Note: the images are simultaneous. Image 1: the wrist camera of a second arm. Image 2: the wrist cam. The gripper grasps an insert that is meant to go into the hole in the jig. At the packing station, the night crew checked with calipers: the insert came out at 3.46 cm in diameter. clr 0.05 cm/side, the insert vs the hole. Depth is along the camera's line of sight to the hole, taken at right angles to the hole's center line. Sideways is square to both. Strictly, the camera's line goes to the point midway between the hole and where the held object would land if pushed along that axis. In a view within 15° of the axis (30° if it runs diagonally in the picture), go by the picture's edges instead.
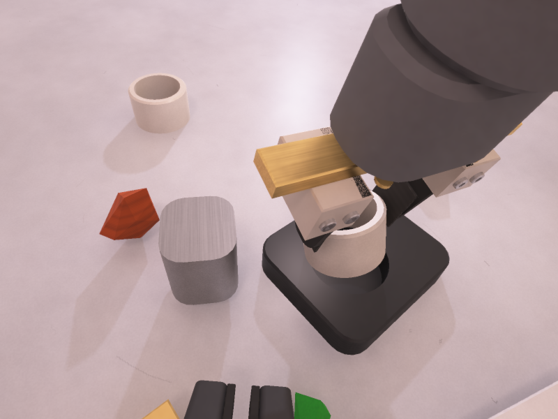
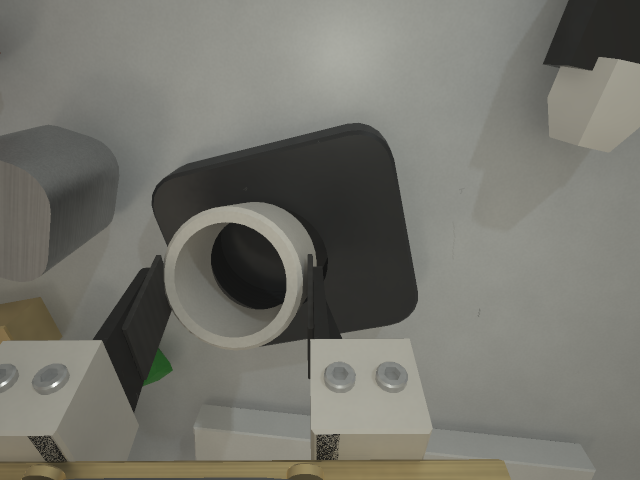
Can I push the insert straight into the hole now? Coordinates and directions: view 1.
No. Swing the insert's back end 16° right and 7° toward the camera, pivoting on its leading end. Shift the insert 3.5 mm right. Then guide it straight in.
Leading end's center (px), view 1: (344, 247)
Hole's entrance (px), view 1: (349, 258)
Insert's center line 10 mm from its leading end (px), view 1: (343, 230)
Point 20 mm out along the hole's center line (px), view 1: (359, 230)
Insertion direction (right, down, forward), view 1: [-0.06, 0.65, 0.75]
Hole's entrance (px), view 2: (268, 261)
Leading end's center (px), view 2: (256, 262)
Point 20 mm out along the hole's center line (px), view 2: (256, 296)
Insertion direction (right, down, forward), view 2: [0.07, -0.40, 0.91]
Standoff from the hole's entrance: 6.0 mm
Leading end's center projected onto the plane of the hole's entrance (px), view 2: (260, 253)
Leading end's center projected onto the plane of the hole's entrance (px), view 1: (341, 255)
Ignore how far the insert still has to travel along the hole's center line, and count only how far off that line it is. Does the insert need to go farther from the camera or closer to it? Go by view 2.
Farther from the camera, by 1.5 mm.
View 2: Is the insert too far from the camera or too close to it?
Too close to the camera, by 1.5 mm.
